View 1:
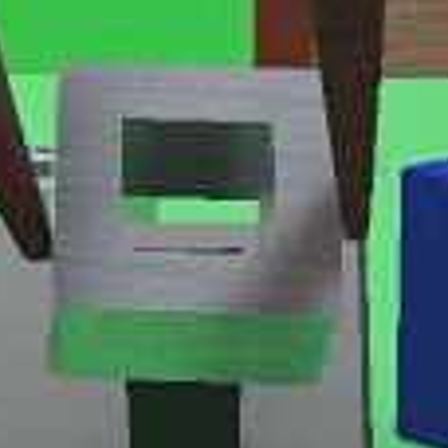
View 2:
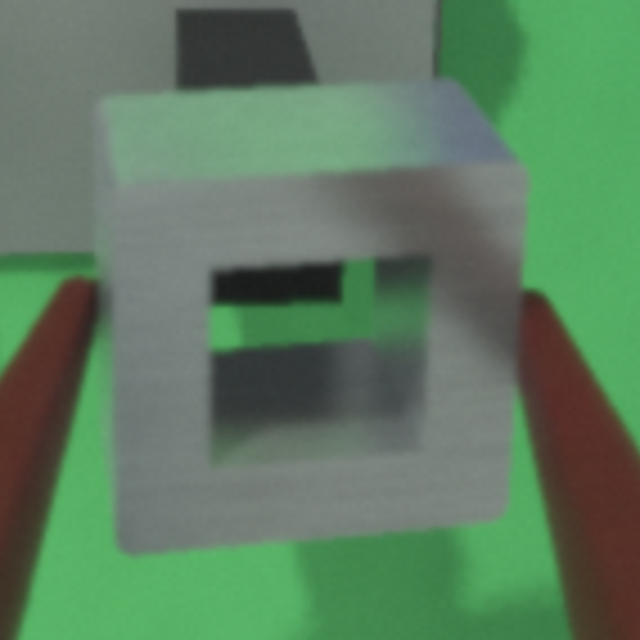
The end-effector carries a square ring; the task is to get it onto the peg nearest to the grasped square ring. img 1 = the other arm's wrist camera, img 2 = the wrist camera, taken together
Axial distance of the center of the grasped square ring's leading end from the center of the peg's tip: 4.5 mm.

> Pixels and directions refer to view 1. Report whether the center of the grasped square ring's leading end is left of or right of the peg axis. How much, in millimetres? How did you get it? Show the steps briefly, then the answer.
Leading end at [185, 261], peg at [183, 293]
Gap along the axis ≈ 4.5 mm
Pushed straight on, it lands at [185, 282]
Its miss has a component of 1.9 px right
Scale that way ≈ 9.42 px/mm
Offset = 1.9 / 9.42 = 0.2 mm
Final answer: 0.2 mm right
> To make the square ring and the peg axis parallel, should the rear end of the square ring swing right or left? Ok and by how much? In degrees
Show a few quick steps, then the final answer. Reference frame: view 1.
Leading end at [185, 261]
10 mm back along its center line: [193, 214]
If it were straight, that would be at [184, 213]
The difference has a component of 8.4 px right
At about 9.86 px/mm, that's 8.4 / 9.86 = 0.9 mm
Its rear end leans asin(0.9 / 10) = 5° that way, so its leading end points left
Final answer: 5 degrees left
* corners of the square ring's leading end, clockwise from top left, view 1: [52, 141], [317, 150], [323, 387], [46, 377]
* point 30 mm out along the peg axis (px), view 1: [182, 145]
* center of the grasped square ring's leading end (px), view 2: [278, 256]
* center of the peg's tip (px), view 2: [270, 245]
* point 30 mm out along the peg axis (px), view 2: [313, 462]
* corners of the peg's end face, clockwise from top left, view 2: [211, 192], [331, 189], [328, 297], [210, 300]
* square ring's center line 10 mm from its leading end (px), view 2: [303, 320]
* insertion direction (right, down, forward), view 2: [-0.07, -0.28, 0.96]
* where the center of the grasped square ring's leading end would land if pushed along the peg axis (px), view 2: [273, 230]
